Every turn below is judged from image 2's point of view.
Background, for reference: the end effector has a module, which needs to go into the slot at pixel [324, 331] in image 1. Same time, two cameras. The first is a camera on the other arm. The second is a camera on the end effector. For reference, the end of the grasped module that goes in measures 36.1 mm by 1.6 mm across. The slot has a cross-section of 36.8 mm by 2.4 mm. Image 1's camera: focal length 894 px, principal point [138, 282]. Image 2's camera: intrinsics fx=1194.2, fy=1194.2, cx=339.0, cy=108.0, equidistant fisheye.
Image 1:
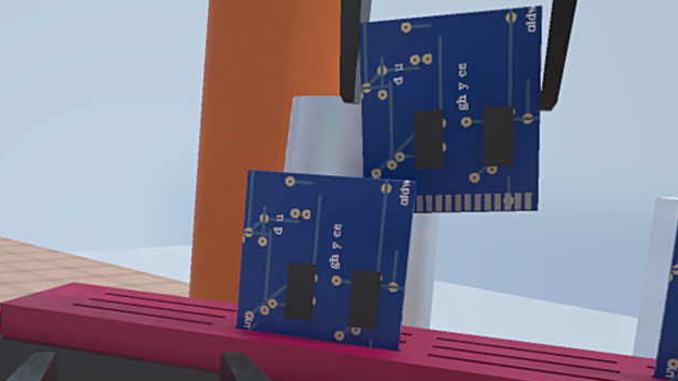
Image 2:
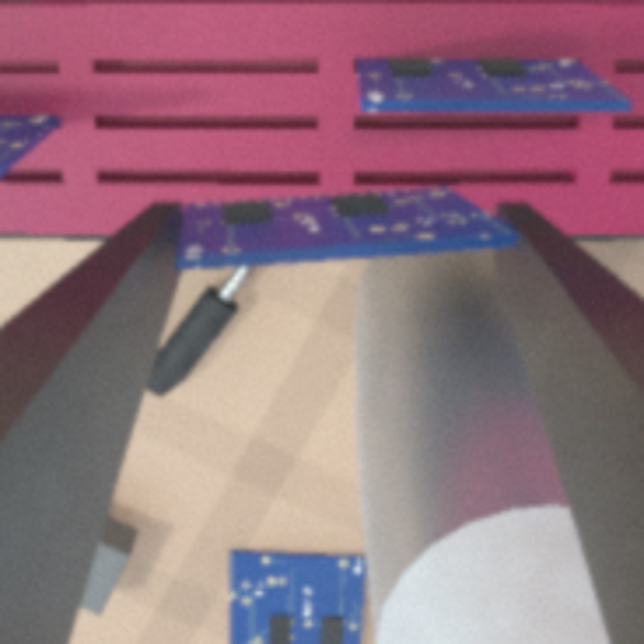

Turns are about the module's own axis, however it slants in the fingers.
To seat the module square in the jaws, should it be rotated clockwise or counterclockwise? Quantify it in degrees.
Clockwise, 3 degrees
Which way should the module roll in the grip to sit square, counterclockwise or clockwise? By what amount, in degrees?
Clockwise, 3 degrees
